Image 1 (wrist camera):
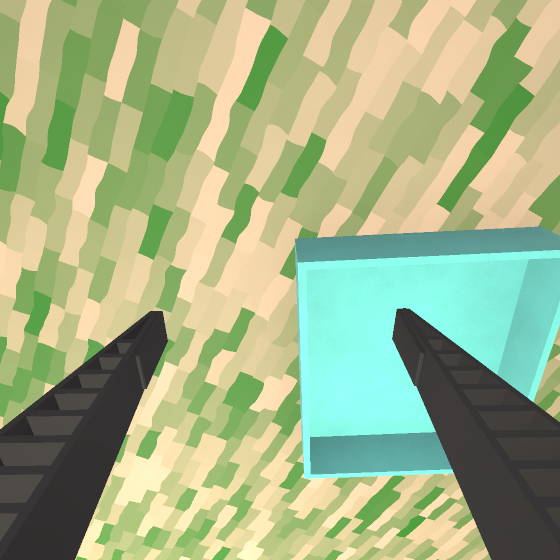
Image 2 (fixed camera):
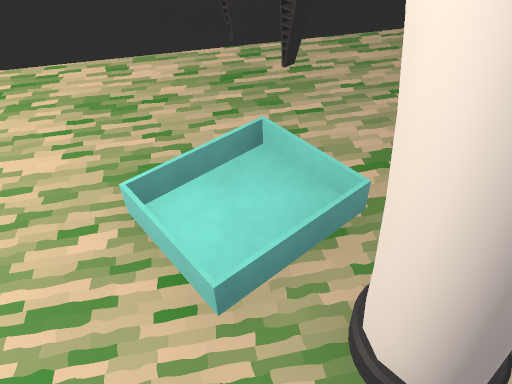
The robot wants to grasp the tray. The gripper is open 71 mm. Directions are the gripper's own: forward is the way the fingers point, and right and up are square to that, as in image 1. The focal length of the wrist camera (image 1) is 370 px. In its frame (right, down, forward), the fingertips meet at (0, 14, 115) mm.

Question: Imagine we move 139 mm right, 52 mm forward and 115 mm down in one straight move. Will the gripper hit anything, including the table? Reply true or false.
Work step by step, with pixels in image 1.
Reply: Path of the gripper's tip: (279, 325) to (521, 440)
Height above the table: 93 mm to 41 mm
Nothing is in the way.
Answer: false

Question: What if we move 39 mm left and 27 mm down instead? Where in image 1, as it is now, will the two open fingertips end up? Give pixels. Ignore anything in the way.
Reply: (62, 393) and (269, 391)

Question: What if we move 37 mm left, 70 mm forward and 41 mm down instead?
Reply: (142, 318) and (276, 317)
